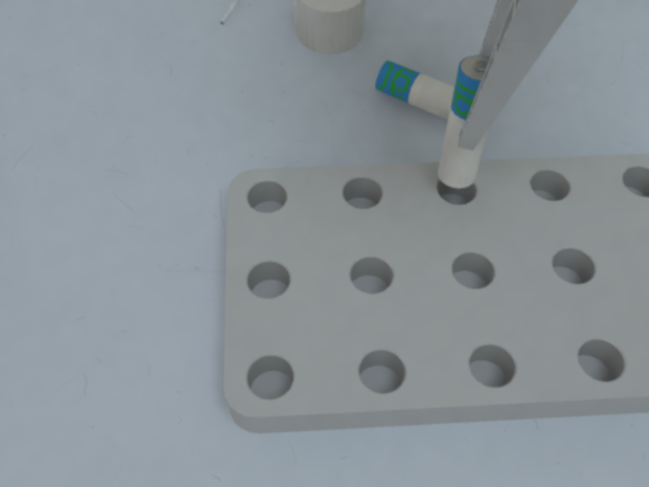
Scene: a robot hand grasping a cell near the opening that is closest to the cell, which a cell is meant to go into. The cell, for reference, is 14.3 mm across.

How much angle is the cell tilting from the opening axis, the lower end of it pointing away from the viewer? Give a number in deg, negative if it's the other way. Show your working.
If it were straight, the cell would be seen about 40° from end-on
It's seen about 45° from end-on
Its back end leans 45 - 40 = 5° away from the viewer, so its lower end points toward the viewer
Answer: -5
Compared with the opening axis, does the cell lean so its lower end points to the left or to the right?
Right
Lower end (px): (456, 175)
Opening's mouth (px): (457, 188)
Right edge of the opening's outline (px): (476, 193)
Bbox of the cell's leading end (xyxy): [437, 161, 475, 188]
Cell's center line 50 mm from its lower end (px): (480, 67)
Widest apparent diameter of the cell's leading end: 38 px
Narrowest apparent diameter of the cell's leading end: 26 px
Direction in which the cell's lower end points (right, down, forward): [-0.01, 0.63, 0.78]
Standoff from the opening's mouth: 8.1 mm
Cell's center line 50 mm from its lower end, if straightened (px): (482, 78)
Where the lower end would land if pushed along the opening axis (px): (453, 188)
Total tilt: 6 degrees
